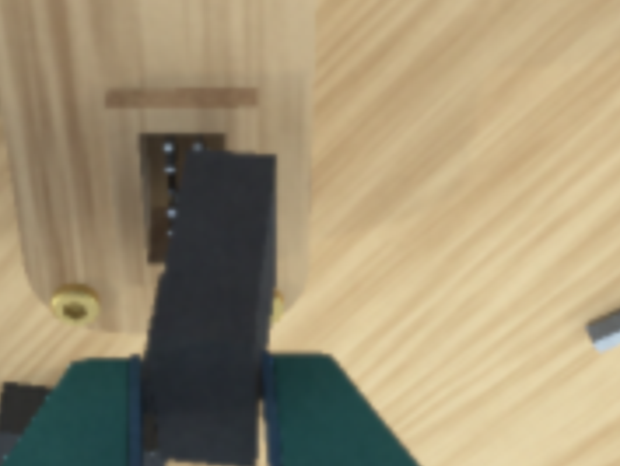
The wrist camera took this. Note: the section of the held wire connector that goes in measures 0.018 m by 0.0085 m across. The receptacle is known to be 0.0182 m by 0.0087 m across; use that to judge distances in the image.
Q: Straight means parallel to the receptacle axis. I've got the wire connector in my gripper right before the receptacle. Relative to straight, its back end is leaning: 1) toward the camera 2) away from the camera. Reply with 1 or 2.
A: 2
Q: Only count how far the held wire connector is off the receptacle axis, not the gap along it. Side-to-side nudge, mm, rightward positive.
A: -5 mm
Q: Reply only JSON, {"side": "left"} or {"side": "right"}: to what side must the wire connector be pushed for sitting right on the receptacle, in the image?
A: {"side": "left"}
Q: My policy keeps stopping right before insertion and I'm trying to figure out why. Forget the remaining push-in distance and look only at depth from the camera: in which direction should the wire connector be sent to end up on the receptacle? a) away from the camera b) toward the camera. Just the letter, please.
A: a
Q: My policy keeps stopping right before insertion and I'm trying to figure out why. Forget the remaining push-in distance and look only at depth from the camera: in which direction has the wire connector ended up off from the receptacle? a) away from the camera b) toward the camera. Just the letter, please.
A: b
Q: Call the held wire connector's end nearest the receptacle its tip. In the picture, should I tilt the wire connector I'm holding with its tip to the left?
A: Yes
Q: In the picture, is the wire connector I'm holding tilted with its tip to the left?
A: No
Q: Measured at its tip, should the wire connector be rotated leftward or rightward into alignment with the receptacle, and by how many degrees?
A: Leftward, 6°
